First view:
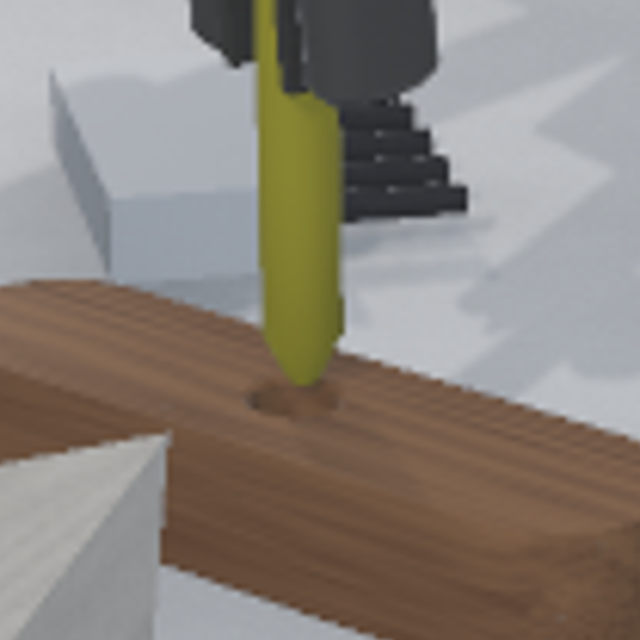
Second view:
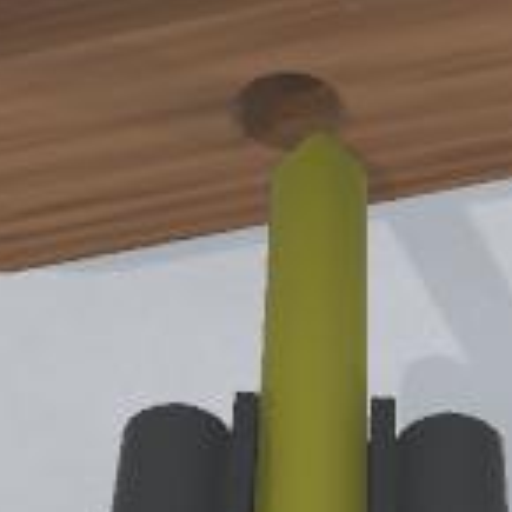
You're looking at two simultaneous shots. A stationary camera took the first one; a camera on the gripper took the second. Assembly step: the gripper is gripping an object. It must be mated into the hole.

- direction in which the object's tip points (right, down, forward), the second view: [0.00, -0.72, 0.70]
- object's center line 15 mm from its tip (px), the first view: (300, 214)
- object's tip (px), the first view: (303, 378)
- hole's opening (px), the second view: (289, 116)
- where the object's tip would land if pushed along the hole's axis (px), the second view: (320, 144)
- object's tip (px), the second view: (320, 145)
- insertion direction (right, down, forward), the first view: [0.03, 0.98, 0.20]
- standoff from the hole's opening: 0.2 mm
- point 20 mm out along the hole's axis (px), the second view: (278, 312)
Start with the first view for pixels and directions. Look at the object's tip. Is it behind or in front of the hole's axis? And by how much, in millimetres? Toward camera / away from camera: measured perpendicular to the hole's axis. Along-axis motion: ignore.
3.5 mm behind
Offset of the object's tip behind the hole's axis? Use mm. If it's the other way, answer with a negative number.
3.5
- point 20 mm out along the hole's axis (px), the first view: (290, 176)
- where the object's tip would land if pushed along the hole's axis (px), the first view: (303, 380)
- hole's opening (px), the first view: (294, 396)
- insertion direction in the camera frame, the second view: [0.01, -0.72, 0.70]
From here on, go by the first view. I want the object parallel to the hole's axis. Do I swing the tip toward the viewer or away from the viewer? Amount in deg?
0 degrees
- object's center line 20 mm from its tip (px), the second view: (315, 341)
